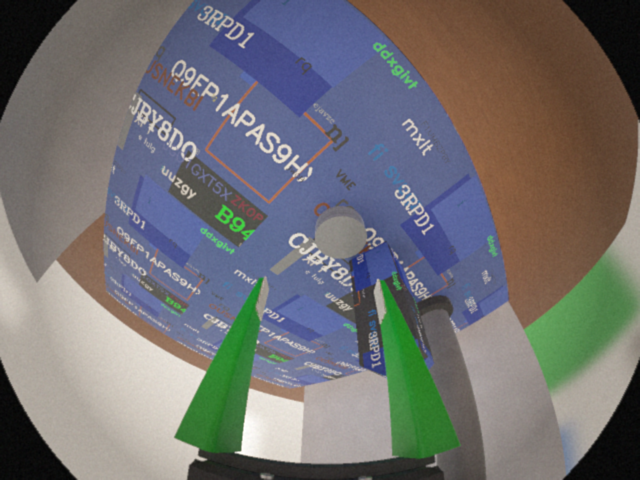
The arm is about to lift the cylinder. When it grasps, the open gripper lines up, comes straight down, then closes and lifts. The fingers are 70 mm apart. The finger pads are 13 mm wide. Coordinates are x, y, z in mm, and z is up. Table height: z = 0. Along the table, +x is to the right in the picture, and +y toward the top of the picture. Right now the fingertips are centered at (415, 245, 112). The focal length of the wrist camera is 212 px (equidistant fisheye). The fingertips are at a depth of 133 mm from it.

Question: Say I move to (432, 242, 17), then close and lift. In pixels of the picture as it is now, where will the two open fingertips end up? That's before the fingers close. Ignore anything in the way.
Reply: (304, 214) and (374, 216)

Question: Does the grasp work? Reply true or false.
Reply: false

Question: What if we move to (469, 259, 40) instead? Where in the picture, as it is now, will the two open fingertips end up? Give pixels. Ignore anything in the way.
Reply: (344, 211) and (418, 215)

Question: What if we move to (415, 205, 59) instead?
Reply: (285, 270) and (359, 271)

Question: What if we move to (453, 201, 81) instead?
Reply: (325, 291) and (401, 291)

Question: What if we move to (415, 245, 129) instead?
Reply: (262, 304) and (380, 307)
